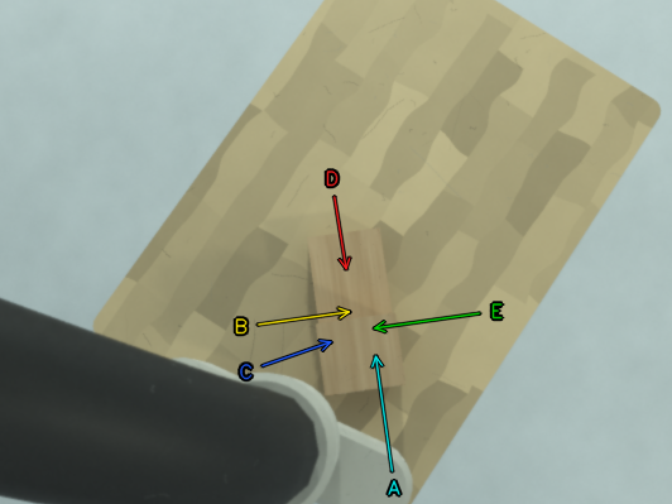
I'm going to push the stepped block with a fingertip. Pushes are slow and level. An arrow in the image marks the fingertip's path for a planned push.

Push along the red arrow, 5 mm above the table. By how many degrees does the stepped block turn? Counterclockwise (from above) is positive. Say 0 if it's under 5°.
0
